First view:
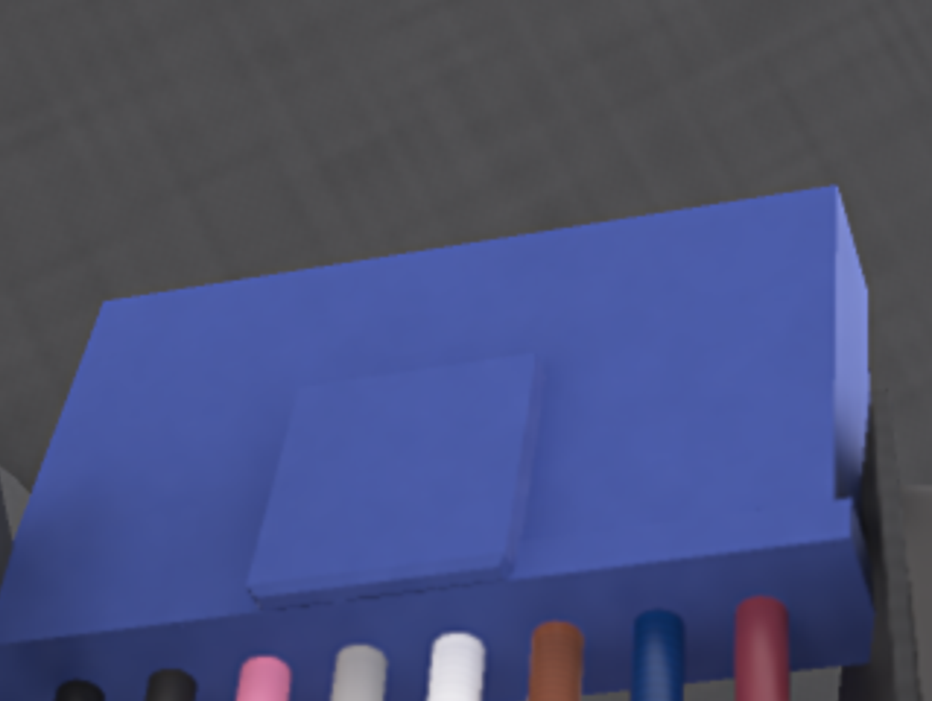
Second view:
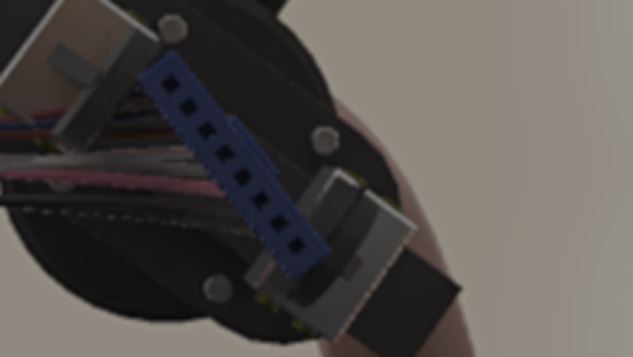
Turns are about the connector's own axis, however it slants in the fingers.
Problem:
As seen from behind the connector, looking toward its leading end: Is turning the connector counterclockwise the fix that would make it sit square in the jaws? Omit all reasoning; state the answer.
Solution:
no
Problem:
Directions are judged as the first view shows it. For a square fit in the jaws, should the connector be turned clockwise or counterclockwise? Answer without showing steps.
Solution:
clockwise
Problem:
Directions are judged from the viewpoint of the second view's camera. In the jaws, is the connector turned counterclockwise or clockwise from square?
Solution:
clockwise
